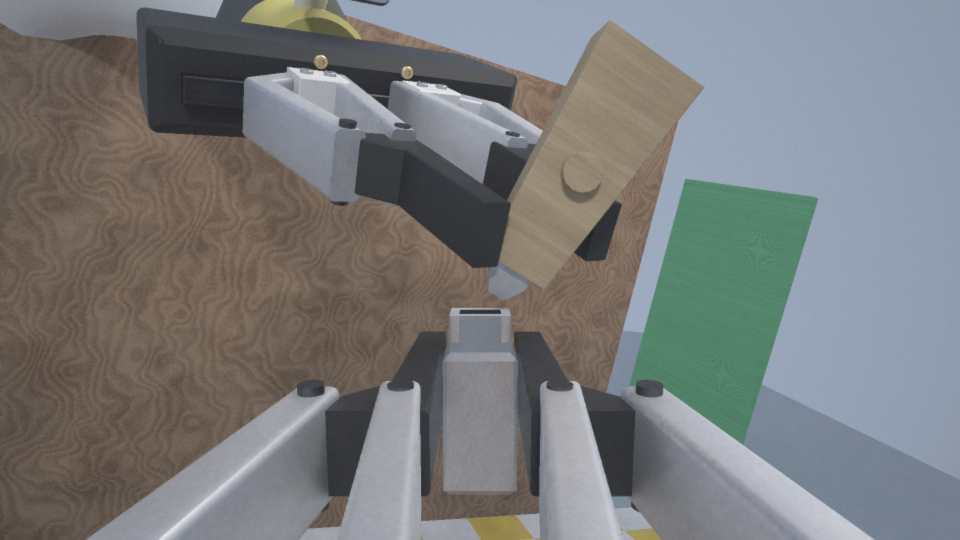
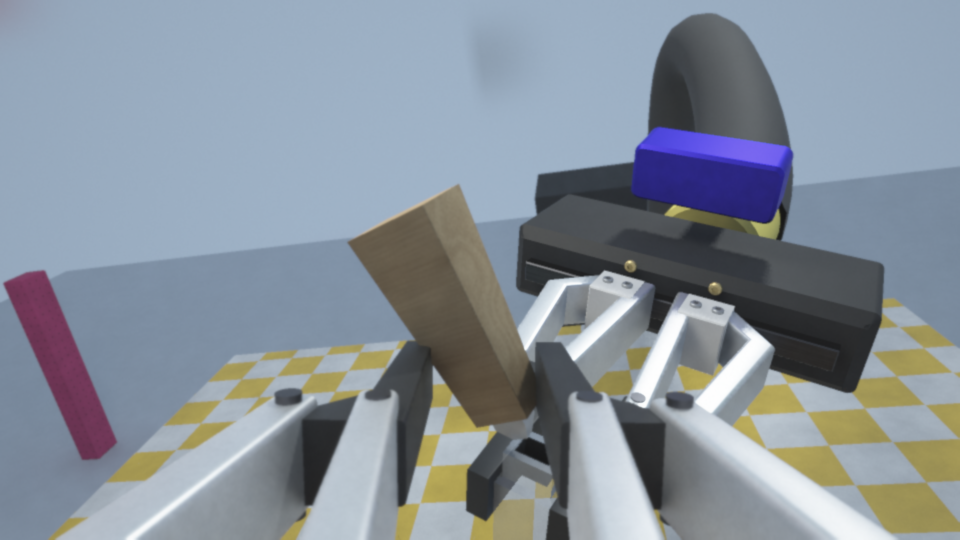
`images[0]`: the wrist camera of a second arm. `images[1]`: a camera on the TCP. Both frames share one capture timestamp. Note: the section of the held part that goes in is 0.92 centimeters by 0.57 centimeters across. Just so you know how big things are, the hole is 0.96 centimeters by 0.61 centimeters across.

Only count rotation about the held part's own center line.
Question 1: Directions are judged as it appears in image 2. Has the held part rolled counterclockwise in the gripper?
no
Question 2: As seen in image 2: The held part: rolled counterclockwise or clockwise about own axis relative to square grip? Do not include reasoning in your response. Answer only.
clockwise
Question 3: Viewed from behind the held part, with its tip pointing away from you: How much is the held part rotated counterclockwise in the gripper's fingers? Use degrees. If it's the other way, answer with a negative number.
-30.7
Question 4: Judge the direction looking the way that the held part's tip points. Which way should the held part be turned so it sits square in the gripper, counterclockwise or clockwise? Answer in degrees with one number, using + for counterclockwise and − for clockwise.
30.7
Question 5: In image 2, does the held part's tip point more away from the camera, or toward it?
away
